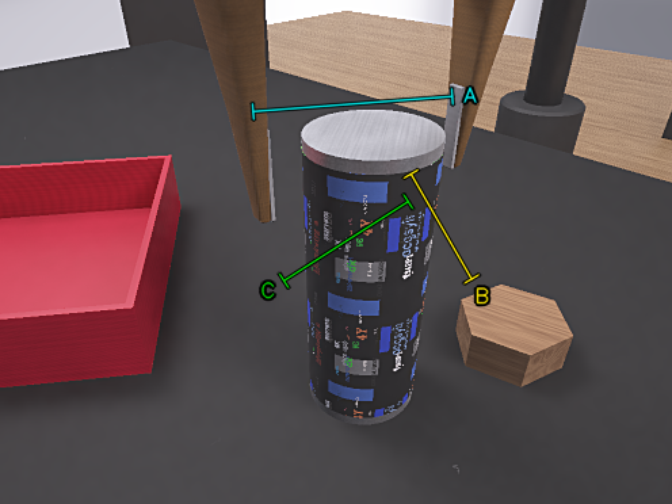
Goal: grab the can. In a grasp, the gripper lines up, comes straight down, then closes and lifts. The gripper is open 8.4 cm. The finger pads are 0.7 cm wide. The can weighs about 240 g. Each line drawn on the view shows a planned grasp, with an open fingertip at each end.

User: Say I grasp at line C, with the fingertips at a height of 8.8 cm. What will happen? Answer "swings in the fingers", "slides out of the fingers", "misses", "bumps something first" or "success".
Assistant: success
